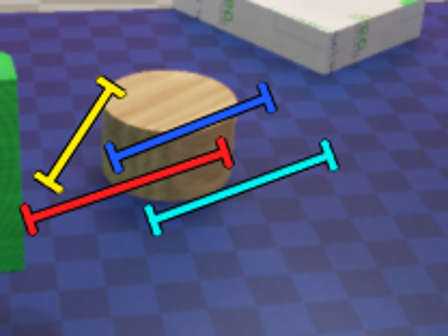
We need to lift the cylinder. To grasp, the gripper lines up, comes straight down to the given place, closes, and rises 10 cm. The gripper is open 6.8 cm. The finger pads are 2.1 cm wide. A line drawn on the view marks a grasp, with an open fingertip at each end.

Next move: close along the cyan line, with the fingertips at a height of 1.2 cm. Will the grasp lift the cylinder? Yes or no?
No
